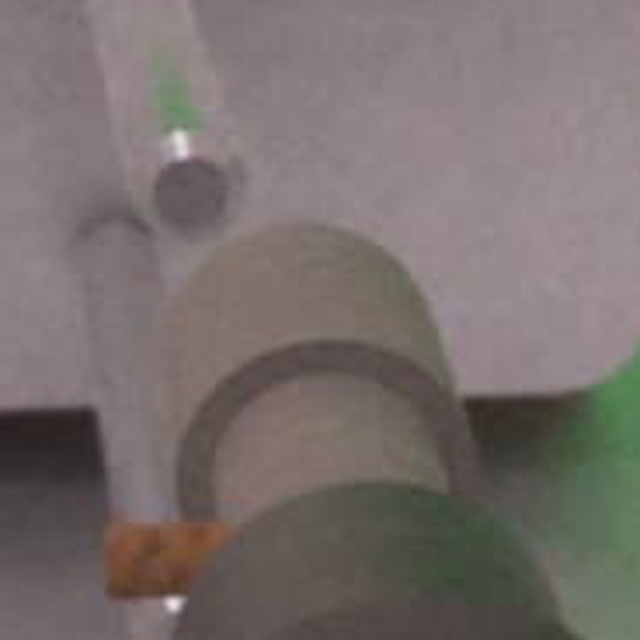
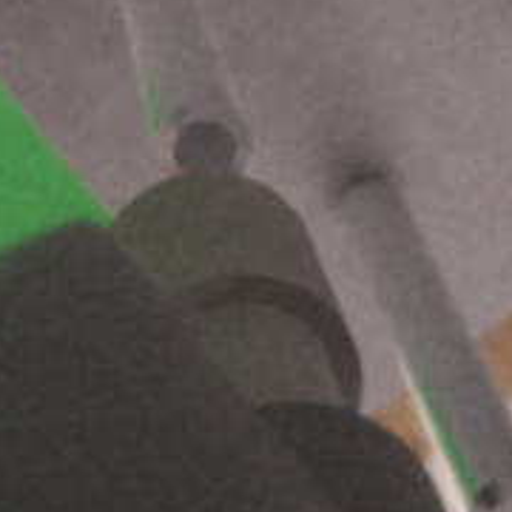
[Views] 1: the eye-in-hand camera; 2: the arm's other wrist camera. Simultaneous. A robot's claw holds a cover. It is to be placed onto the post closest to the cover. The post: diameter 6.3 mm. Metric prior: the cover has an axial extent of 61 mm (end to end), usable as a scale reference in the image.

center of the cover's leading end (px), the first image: (297, 349)
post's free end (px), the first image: (191, 193)
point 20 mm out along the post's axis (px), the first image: (230, 333)
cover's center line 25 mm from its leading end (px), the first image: (354, 603)
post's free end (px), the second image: (204, 150)
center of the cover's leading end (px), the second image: (205, 273)
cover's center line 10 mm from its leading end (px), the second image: (228, 352)
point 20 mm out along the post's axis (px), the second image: (238, 264)
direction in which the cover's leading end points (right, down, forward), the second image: [0.00, -0.27, 0.96]
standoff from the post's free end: 24.6 mm
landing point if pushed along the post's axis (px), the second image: (168, 131)
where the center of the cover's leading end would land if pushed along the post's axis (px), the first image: (238, 174)

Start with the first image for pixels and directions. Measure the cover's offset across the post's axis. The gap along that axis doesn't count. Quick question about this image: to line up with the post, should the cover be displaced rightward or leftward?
It should be displaced leftward.

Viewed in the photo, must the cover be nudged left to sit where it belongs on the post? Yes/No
Yes

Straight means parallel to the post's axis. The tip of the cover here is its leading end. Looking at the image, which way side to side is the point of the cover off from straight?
Right

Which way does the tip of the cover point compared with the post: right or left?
Right
